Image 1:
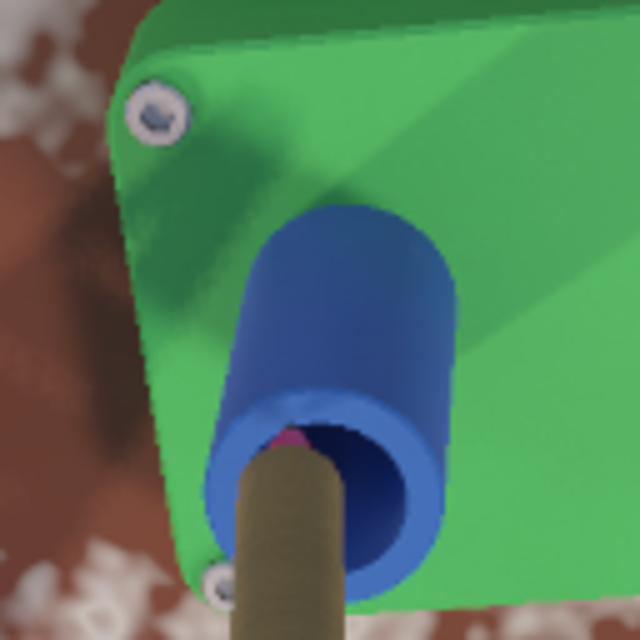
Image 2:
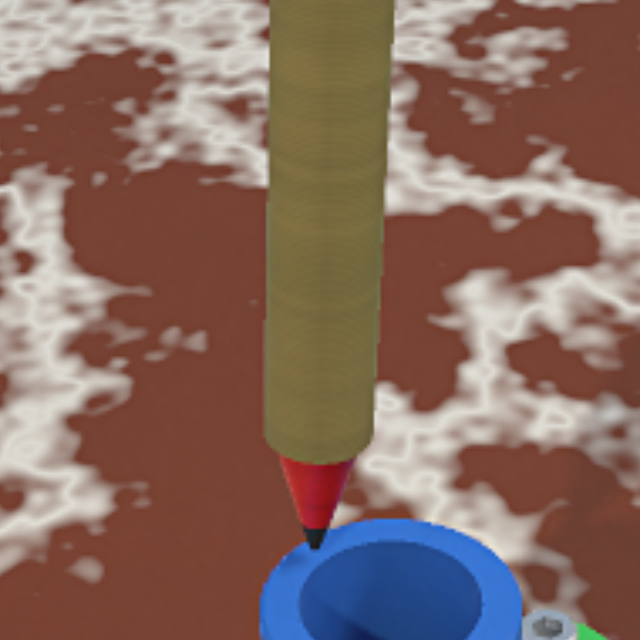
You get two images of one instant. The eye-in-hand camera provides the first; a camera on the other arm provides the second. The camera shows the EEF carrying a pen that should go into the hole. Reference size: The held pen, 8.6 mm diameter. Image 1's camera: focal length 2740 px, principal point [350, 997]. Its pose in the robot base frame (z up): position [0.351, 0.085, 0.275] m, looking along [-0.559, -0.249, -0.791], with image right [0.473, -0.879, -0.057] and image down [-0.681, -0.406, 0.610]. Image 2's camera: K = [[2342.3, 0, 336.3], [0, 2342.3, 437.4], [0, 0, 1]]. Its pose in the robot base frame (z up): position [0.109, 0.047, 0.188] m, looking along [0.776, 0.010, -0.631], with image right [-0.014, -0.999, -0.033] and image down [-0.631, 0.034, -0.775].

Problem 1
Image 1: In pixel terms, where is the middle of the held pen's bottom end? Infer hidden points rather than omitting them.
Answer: [290, 426]
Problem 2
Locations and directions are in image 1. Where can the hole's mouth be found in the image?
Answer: [323, 501]
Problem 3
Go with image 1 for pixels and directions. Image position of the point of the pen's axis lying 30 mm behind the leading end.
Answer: [288, 603]
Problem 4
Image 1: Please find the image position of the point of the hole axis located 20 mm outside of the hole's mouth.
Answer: [307, 615]
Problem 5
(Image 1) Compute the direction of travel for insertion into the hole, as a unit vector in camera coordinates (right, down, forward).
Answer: [0.06, -0.61, 0.79]
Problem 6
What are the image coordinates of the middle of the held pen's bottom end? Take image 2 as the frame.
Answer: [314, 547]
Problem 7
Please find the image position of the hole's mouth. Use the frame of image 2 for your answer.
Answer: [390, 602]
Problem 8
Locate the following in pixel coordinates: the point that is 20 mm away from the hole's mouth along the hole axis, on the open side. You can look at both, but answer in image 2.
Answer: [385, 406]
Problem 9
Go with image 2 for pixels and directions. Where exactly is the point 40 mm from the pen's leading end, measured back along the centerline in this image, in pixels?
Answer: [328, 117]
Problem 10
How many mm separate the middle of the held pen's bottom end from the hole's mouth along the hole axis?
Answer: 1.3 mm
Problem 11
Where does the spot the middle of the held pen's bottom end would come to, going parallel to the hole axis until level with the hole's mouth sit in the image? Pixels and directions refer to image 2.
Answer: [315, 559]
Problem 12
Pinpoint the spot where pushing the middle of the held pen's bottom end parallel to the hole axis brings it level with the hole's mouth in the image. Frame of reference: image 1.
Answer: [291, 420]
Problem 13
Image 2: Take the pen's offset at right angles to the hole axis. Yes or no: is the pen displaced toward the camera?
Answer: No
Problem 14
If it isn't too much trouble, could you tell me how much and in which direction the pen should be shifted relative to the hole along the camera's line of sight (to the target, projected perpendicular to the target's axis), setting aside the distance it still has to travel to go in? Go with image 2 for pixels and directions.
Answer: 5.4 mm toward the camera
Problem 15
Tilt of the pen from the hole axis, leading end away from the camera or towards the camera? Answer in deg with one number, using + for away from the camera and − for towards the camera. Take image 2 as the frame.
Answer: -2
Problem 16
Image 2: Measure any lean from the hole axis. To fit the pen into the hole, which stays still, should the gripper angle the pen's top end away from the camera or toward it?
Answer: Angle the top end 2 degrees toward the camera.
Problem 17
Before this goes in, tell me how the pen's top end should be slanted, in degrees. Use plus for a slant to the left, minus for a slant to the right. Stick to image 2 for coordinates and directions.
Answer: +4°
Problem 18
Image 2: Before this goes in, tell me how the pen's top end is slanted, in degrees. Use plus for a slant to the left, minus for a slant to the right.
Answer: -4°
